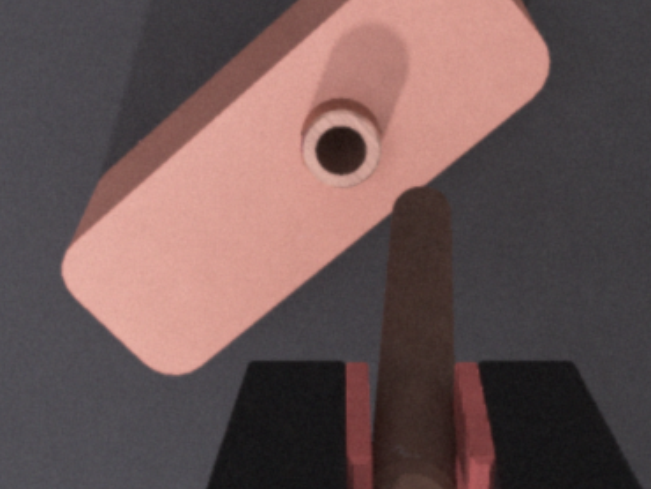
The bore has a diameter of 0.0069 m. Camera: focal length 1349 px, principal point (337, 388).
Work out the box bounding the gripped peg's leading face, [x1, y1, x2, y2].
[398, 189, 445, 233]

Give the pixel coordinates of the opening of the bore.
(341, 150)

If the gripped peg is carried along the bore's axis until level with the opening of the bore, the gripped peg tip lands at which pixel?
(408, 124)

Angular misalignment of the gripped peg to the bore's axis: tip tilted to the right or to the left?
right

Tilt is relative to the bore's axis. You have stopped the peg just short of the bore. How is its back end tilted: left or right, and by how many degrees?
Left, 3.8°

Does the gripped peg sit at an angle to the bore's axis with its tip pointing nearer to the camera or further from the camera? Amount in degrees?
further, 0.5 degrees

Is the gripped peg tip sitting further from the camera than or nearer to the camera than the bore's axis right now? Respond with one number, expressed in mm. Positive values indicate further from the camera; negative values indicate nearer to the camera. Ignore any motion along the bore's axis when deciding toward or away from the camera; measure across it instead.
-3

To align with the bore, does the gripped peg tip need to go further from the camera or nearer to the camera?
further

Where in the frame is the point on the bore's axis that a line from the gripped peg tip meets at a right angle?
(341, 242)

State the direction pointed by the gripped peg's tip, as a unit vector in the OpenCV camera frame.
[0.07, -0.47, 0.88]

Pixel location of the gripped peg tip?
(421, 212)

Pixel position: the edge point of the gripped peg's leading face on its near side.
(420, 189)

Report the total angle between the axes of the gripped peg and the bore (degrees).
3.8 degrees
